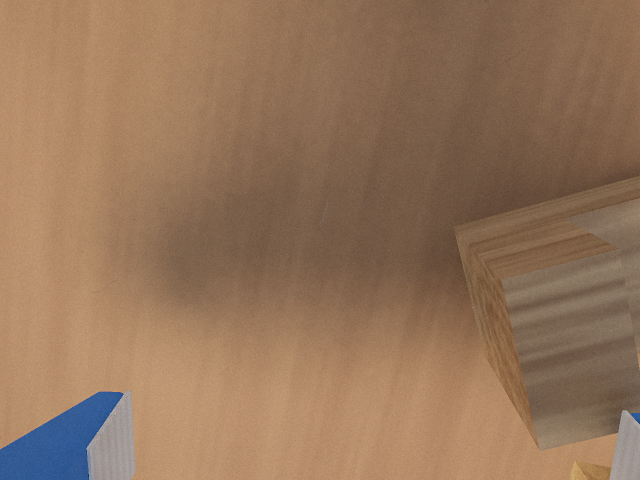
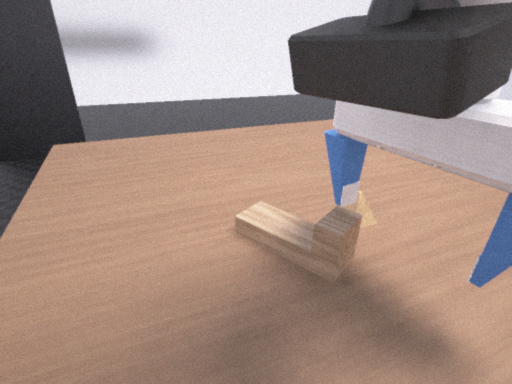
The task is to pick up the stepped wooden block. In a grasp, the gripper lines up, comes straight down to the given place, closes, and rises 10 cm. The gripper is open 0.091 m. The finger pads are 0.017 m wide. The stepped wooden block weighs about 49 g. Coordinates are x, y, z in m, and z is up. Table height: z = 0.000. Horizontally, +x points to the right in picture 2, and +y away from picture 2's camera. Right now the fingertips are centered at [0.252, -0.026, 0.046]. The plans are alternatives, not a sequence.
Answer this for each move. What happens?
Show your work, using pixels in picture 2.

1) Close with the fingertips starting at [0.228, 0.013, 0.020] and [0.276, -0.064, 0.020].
Open fingertips: [343, 232] and [458, 309]
Their height above the table: 0.020 m
Way in: a finger hits the stepped wooden block at [339, 211].
Answer: A finger hits the stepped wooden block on the way in.

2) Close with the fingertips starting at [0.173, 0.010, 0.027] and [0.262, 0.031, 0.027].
Open fingertips: [277, 225] and [378, 213]
Their height above the table: 0.027 m
Way in: clear.
The fingers overlap it by 0.015 m from their tips.
They meet a corner or a slope.
That's too steep for friction to hold.
Answer: It slips out as the fingers close.
